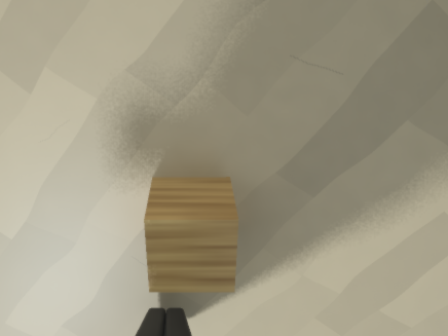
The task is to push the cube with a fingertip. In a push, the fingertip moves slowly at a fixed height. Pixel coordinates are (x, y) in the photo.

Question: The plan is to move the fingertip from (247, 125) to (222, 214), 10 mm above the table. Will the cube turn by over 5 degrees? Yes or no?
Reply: Yes

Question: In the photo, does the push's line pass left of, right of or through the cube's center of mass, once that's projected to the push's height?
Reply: Right of it

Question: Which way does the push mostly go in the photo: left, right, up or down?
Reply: down
